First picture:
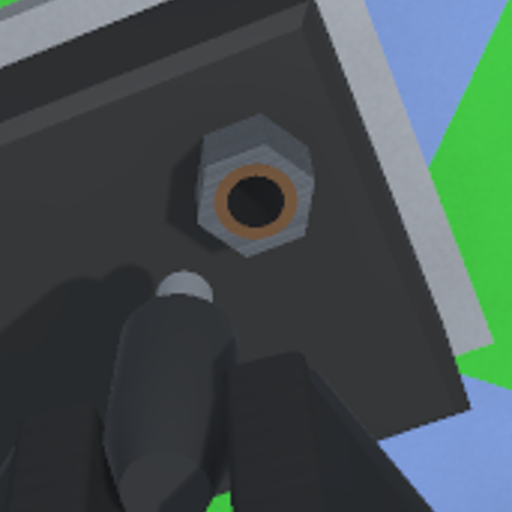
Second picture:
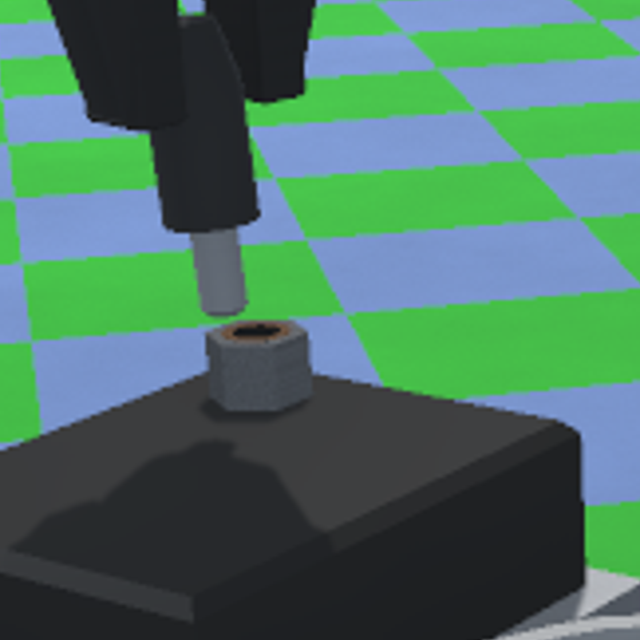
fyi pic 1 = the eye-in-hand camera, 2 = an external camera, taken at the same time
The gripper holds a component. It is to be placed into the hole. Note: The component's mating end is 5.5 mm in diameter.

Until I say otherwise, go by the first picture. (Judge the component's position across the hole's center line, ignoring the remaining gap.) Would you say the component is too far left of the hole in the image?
Yes
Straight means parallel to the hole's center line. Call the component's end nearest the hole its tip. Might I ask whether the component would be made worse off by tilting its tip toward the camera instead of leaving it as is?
No
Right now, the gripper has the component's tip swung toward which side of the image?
Right
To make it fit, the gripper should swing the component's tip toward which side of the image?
Left
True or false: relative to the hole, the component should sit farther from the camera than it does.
False
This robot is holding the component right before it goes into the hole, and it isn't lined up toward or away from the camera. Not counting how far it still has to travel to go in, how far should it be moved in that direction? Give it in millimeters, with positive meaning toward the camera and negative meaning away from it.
+7 mm
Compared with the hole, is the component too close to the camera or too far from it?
Too far
